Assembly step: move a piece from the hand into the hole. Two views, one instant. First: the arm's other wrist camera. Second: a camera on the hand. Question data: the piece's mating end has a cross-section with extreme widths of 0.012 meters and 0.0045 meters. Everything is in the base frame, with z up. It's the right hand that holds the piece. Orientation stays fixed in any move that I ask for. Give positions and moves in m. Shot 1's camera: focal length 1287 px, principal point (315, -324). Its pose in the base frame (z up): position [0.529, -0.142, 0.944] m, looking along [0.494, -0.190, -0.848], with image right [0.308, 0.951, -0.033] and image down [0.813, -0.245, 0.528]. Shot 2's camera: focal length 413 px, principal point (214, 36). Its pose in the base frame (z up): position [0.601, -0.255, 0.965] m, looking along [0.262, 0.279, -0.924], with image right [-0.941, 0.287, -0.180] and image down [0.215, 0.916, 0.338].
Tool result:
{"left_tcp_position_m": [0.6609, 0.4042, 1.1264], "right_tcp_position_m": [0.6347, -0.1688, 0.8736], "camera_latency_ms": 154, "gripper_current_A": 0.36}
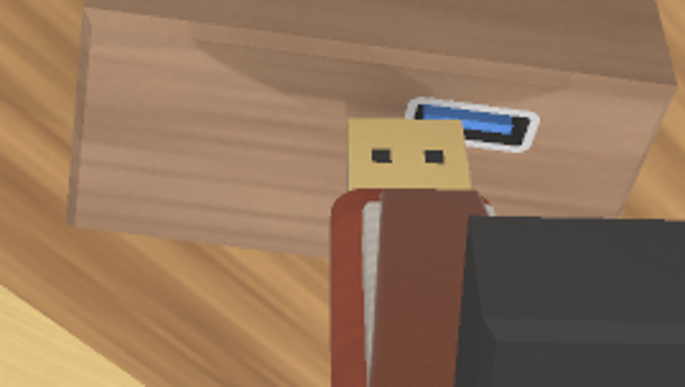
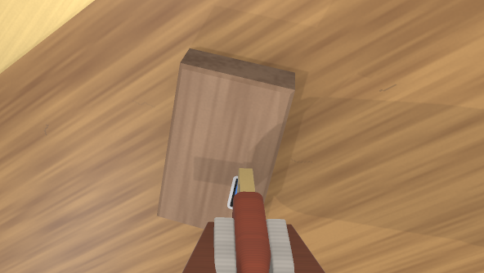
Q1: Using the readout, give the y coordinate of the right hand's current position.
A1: -0.1688 m
